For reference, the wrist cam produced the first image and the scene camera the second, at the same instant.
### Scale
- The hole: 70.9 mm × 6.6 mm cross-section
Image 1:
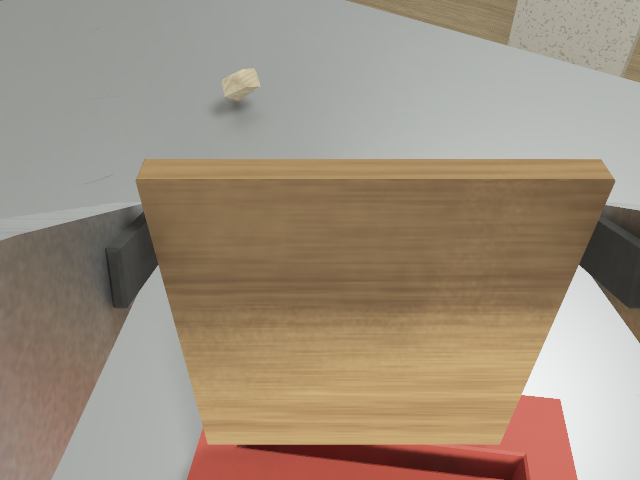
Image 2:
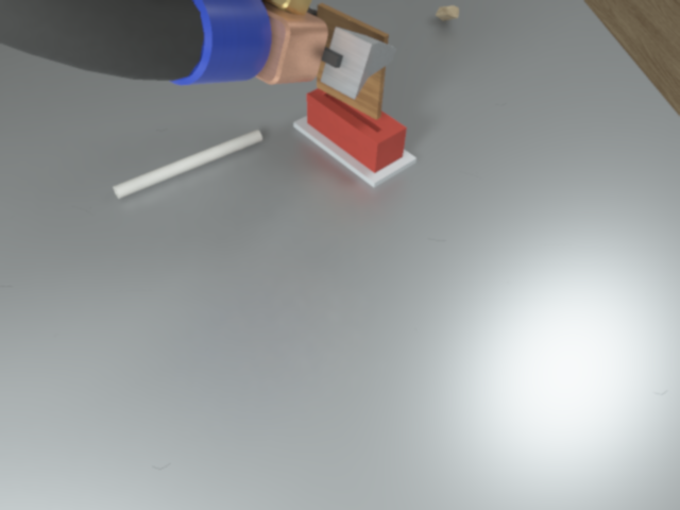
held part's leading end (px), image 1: (353, 433)
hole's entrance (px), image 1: (379, 450)
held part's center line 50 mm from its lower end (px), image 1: (364, 295)
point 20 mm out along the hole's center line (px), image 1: (385, 406)
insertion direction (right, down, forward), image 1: [0.00, 0.74, 0.67]
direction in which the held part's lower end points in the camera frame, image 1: [0.00, 0.74, 0.67]
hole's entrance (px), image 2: (352, 110)
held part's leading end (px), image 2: (347, 101)
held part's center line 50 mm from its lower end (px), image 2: (350, 50)
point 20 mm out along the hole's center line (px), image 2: (353, 91)
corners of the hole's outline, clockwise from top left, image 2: (323, 93), (328, 91), (382, 128), (377, 131)
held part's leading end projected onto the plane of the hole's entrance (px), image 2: (347, 107)
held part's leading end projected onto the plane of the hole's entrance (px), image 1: (352, 444)
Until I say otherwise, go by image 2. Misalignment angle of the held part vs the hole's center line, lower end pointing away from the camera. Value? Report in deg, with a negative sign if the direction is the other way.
0
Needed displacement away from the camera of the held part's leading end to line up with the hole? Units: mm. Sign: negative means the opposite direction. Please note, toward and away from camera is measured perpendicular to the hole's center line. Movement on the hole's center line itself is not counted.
-5
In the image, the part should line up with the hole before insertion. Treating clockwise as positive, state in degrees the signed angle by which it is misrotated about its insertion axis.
-7°
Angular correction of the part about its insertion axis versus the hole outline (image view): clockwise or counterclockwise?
clockwise
